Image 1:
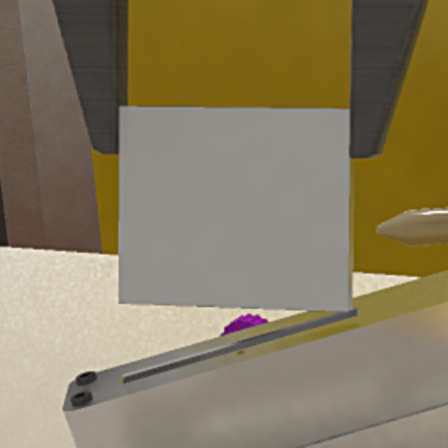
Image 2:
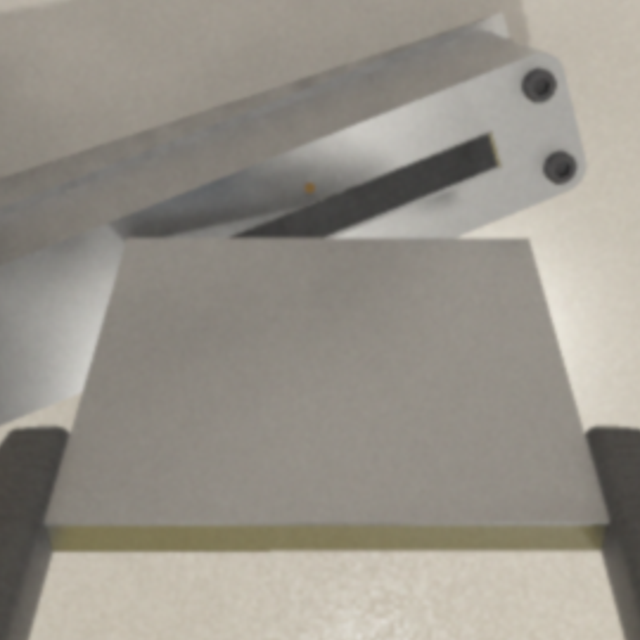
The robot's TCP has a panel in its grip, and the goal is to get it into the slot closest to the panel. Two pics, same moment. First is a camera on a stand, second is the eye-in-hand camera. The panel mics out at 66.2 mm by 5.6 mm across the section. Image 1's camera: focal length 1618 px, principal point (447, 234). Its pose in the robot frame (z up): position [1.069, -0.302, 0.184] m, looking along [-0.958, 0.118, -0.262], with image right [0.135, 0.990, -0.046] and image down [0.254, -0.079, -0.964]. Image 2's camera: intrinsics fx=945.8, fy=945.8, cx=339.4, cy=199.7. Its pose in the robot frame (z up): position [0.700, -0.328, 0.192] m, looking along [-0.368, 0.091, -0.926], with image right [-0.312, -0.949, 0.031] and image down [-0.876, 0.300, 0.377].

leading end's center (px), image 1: (234, 307)
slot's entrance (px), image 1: (240, 345)
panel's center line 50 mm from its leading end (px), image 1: (236, 126)
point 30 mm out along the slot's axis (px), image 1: (208, 245)
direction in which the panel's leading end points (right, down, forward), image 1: [-0.02, 1.00, 0.05]
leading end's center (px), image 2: (328, 250)
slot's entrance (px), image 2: (322, 220)
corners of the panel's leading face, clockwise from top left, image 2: (127, 236), (528, 237), (524, 264), (131, 263)
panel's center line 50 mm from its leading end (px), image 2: (327, 500)
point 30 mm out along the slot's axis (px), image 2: (364, 287)
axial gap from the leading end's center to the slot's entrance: 10.8 mm
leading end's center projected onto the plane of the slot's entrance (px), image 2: (315, 228)
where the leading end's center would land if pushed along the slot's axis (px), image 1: (245, 342)
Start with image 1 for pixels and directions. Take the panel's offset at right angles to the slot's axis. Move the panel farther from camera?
No
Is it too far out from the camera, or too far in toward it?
Too far out from the camera, 0.8 mm.
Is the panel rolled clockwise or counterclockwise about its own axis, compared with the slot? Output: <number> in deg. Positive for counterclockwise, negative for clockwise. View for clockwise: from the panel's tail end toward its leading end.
-17
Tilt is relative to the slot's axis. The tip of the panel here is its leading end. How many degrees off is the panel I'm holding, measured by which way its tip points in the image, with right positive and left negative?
-18°
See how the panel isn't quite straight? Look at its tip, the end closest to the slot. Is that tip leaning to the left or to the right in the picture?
Left
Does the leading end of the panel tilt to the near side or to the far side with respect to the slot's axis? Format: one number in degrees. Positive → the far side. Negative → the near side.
-11
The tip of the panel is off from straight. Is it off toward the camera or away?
toward
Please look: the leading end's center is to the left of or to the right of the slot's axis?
right
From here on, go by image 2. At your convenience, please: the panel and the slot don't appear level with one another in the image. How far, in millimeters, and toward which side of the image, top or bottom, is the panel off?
Toward the bottom, 1.4 mm
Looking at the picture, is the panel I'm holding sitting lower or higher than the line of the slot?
lower
